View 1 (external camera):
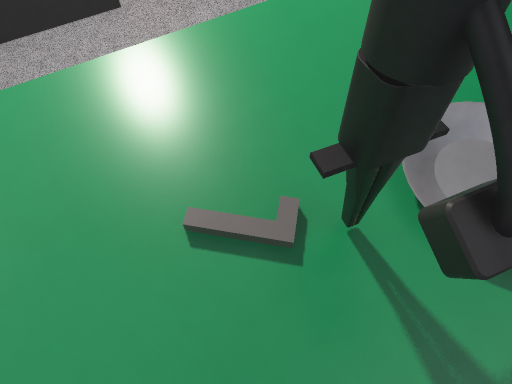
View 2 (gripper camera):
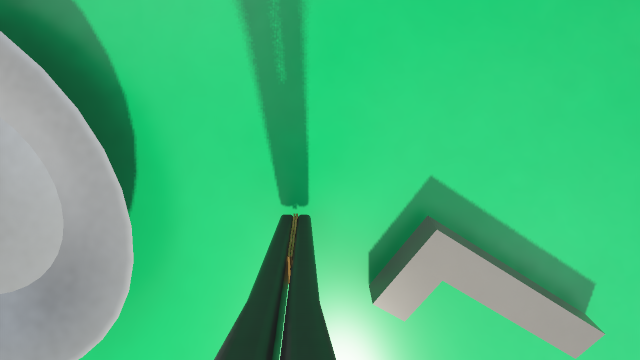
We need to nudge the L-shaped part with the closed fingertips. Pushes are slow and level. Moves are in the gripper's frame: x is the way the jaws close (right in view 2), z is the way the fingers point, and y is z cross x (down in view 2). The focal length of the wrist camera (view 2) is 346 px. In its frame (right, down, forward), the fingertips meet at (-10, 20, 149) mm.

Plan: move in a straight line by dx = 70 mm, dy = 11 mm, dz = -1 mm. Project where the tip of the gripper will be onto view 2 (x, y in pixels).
(454, 248)

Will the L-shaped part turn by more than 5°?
Yes.

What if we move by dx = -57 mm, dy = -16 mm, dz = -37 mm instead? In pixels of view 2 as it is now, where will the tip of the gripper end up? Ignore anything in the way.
(107, 243)

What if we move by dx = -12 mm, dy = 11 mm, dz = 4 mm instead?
(271, 240)

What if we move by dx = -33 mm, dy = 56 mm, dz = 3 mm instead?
(233, 317)

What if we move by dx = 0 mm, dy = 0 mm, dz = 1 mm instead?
(296, 224)

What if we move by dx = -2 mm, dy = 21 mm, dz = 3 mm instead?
(292, 260)
